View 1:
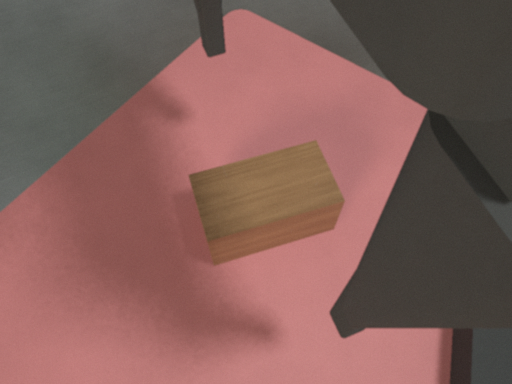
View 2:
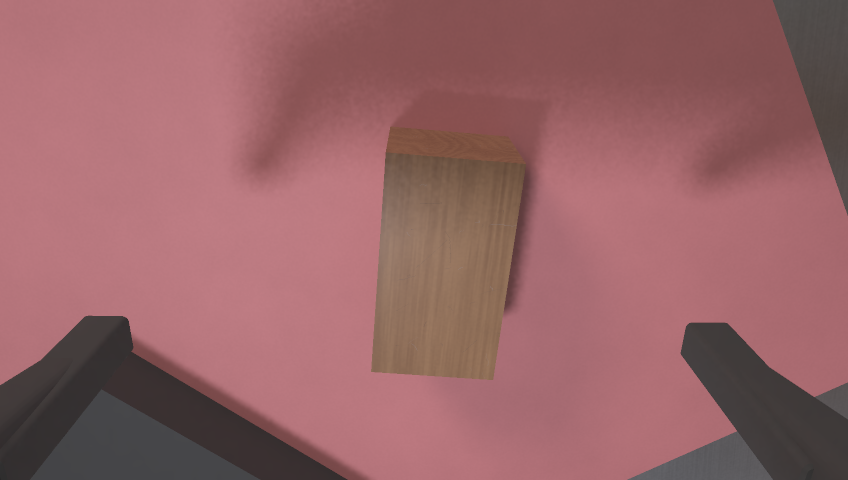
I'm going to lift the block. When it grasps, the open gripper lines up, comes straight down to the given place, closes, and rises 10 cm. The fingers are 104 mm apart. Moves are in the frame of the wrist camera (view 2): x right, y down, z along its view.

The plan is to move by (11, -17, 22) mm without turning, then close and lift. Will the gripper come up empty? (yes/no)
yes

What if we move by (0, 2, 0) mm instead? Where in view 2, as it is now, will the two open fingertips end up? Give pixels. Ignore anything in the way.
(132, 342) and (682, 347)

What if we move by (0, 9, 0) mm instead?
(132, 382) and (682, 387)
